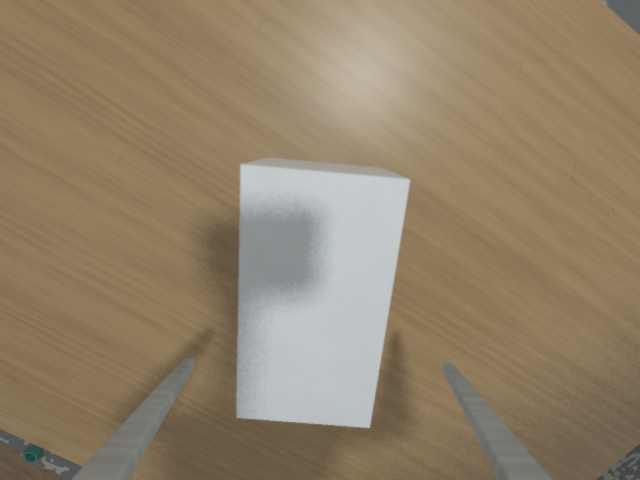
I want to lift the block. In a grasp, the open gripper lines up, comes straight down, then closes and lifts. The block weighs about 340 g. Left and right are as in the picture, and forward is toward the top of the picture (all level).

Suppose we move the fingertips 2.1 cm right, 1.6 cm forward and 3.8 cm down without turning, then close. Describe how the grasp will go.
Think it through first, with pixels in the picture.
Open fingertips: [263, 285] and [462, 289]
Their height above the table: 2.7 cm
Way in: a finger hits the block at [249, 322].
Answer: A finger hits the block on the way in.
